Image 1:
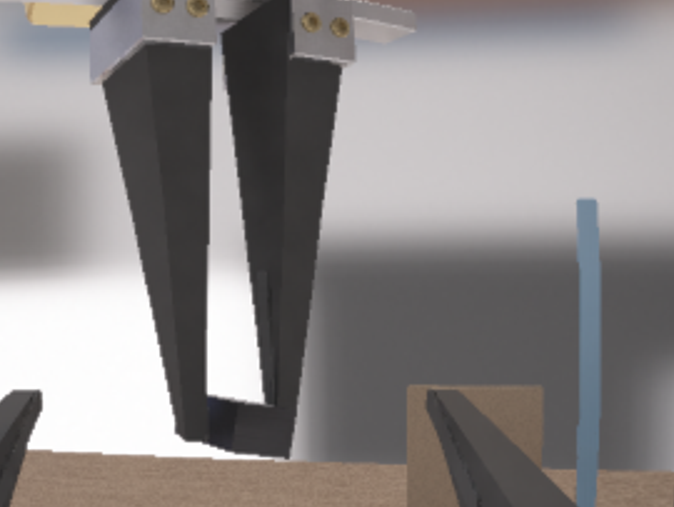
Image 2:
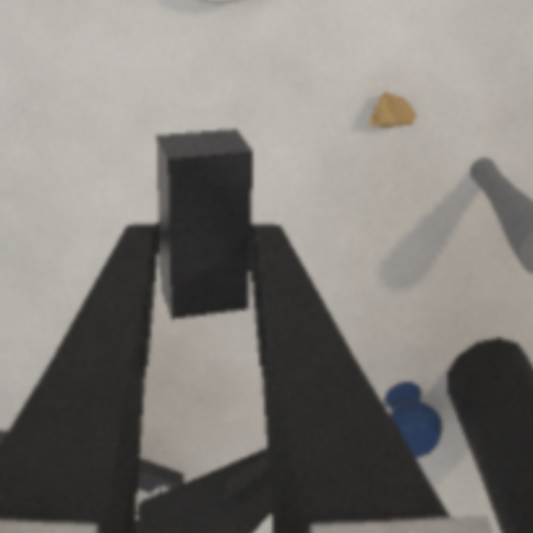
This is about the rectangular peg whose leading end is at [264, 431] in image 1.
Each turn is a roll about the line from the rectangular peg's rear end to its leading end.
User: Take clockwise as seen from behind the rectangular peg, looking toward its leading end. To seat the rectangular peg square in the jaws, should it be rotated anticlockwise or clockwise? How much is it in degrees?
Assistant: Clockwise, 13 deg
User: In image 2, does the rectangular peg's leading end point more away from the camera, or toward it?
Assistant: Away
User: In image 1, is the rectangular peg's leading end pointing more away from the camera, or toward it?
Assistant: Toward
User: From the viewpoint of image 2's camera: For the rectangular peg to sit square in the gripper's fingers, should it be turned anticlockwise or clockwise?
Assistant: Clockwise
